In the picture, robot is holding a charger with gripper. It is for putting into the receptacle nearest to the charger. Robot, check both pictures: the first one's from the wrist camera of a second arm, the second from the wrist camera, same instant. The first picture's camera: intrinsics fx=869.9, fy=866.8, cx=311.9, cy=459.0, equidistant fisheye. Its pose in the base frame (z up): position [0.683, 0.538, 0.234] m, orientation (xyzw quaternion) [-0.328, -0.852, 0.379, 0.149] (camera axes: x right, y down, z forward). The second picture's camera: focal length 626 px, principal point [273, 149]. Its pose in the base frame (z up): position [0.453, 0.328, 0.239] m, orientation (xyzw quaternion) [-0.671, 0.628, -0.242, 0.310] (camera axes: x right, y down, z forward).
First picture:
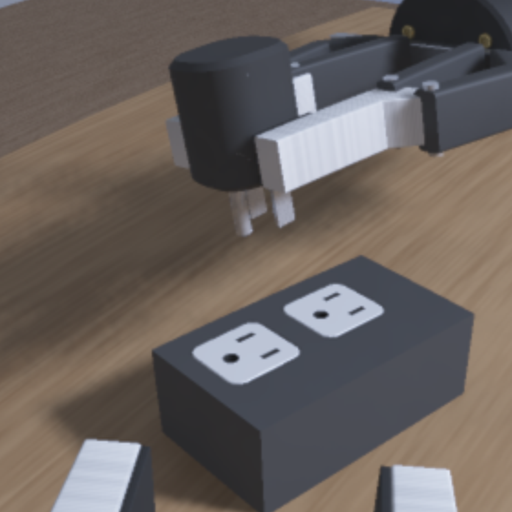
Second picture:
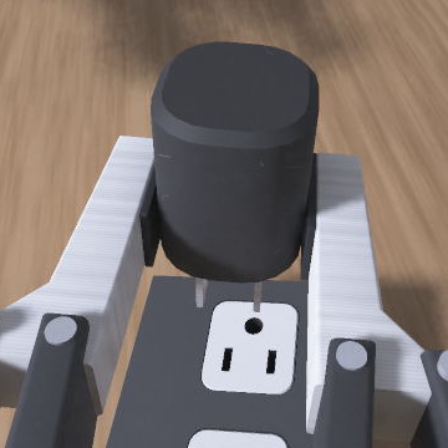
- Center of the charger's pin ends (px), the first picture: [259, 225]
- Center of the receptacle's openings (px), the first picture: [245, 351]
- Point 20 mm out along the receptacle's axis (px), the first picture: [242, 298]
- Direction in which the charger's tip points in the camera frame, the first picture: [0.13, 0.76, 0.64]
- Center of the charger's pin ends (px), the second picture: [232, 281]
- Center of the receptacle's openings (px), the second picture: [251, 344]
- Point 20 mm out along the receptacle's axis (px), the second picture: [244, 306]
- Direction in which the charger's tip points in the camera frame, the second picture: [-0.06, 0.77, 0.64]
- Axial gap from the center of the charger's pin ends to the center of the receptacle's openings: 42.7 mm
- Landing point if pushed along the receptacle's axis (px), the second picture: [248, 368]
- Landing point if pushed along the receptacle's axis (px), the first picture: [262, 342]
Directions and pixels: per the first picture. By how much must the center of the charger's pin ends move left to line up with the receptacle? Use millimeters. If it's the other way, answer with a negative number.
5.8
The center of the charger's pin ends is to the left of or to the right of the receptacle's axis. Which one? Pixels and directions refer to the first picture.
Right
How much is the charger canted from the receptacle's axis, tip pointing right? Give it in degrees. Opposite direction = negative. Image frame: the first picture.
8
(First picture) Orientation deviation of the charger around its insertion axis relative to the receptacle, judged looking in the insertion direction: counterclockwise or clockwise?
counterclockwise
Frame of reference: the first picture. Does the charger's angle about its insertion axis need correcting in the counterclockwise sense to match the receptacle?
No.
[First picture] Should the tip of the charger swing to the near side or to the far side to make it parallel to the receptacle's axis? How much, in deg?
3 degrees to the far side
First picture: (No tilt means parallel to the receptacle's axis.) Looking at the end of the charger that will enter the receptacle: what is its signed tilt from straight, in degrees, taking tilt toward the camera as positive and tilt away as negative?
3°
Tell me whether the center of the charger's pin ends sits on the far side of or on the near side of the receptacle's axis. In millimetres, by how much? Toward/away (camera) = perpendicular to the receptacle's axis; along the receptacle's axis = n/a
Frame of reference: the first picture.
4.8 mm to the far side
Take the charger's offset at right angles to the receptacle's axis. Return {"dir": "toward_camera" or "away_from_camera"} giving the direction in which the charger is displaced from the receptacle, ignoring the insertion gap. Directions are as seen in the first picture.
{"dir": "away_from_camera"}
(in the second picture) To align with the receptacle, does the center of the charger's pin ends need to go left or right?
Right
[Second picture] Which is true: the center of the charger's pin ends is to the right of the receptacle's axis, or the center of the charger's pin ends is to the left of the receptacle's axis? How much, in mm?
2.0 mm left
